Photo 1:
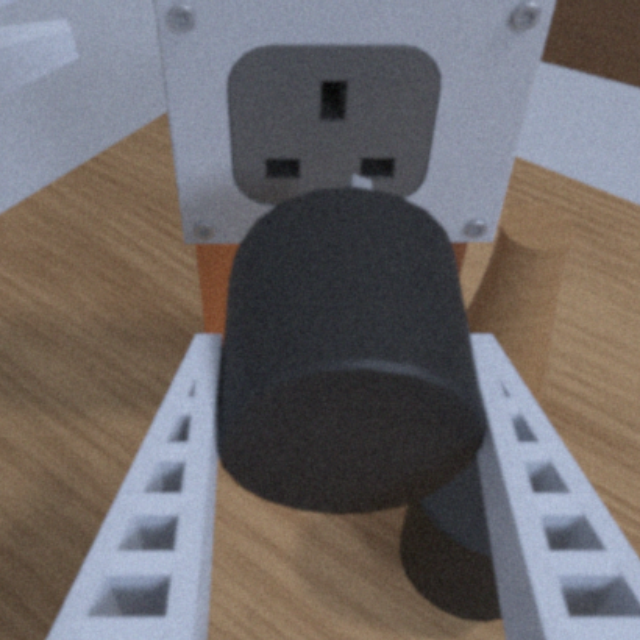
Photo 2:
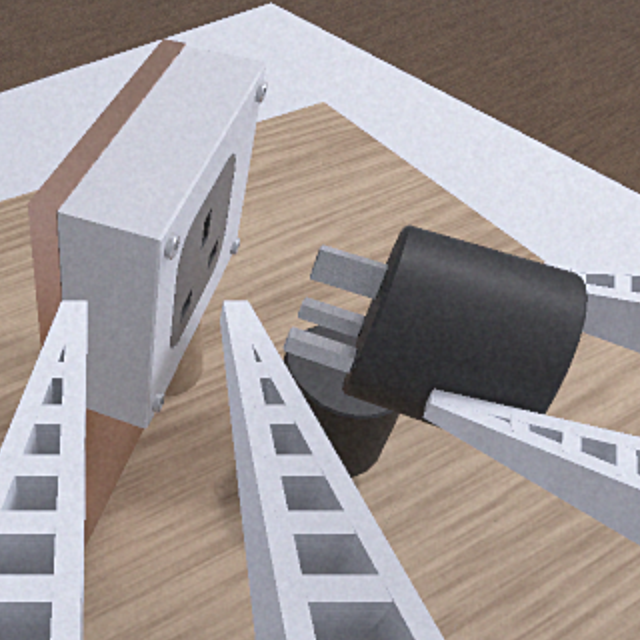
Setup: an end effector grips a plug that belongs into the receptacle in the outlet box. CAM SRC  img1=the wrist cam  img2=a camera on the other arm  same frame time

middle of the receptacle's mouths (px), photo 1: [331, 132]
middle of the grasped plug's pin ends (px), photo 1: [337, 218]
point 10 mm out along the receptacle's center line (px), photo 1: [334, 158]
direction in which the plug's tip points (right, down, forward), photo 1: [0.01, -0.78, 0.62]
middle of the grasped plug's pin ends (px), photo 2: [305, 288]
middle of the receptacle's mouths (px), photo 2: [203, 252]
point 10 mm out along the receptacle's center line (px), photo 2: [240, 262]
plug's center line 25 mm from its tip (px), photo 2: [406, 321]
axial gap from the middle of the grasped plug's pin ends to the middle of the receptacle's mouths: 27 mm
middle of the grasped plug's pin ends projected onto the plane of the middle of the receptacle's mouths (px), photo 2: [202, 259]
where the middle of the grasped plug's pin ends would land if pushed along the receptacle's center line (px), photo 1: [330, 142]
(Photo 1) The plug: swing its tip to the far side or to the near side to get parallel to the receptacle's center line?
far side
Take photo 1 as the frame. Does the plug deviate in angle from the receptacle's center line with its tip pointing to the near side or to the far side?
near side
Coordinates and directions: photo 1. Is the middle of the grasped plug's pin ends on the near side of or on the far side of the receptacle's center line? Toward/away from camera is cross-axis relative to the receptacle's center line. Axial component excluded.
far side
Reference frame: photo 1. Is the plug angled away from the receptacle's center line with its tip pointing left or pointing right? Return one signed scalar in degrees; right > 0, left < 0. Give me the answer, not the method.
1
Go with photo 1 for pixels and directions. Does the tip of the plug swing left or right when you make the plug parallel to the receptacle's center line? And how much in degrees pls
1 deg left
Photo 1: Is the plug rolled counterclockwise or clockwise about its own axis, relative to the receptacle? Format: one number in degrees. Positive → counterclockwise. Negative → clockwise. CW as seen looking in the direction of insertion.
-21
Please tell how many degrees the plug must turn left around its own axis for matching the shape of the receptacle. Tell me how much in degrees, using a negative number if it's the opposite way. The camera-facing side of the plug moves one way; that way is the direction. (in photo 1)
21
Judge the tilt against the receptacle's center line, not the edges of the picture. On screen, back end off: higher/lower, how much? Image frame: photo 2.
Lower, 2°
